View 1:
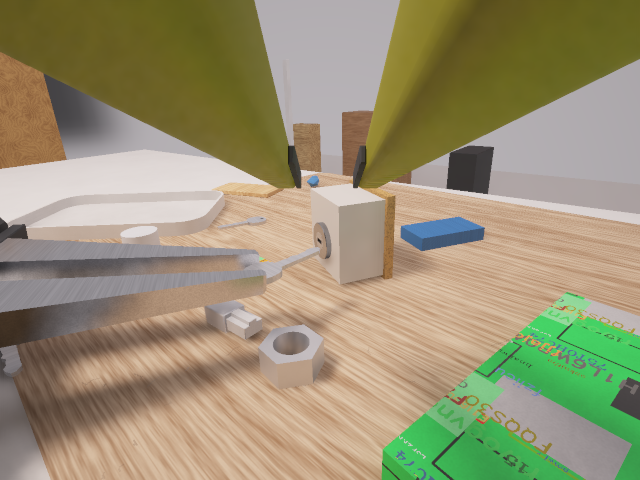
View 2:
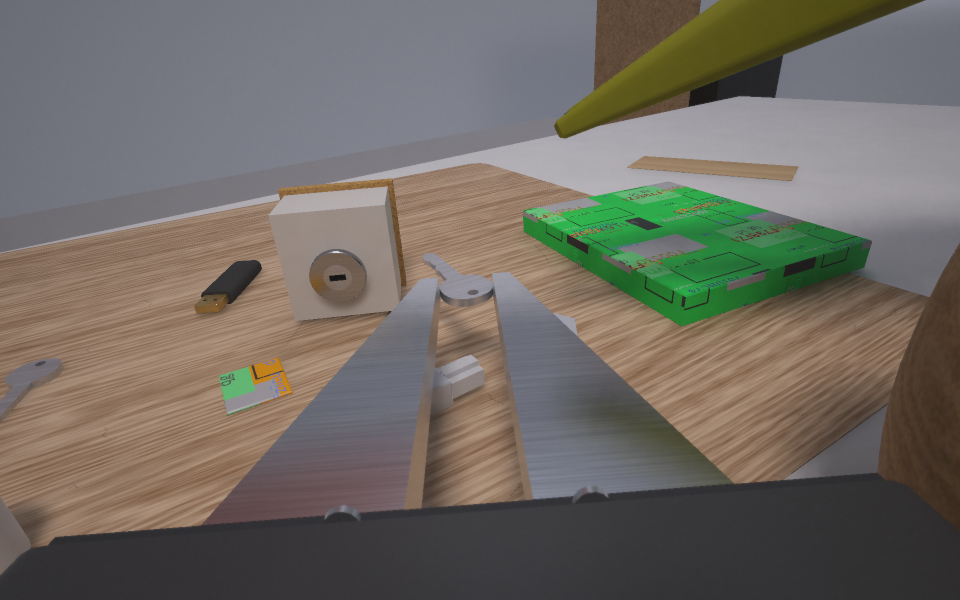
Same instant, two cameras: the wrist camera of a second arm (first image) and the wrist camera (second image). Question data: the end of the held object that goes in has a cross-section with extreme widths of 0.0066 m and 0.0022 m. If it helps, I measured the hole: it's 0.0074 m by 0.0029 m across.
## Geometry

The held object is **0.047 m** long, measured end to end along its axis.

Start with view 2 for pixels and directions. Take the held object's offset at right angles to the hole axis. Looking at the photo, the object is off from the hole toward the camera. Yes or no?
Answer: Yes

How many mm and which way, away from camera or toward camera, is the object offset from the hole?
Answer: 23 mm toward the camera.

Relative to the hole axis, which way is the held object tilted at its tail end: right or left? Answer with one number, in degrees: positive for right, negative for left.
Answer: 21.0

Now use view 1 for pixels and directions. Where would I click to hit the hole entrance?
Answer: [319, 240]

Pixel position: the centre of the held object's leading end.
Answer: [318, 249]

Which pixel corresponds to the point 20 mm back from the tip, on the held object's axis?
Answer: [290, 261]

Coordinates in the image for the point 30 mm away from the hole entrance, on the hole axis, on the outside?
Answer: [276, 248]

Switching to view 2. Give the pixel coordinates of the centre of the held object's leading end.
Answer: [426, 255]

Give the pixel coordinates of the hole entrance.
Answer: [337, 277]

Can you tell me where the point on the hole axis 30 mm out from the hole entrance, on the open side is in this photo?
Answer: [328, 308]

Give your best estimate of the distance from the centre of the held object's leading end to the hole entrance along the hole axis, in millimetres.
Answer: 16

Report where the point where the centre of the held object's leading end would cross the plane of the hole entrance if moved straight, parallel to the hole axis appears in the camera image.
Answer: [425, 242]

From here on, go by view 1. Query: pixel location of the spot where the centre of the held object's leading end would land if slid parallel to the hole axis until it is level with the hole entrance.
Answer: [344, 244]
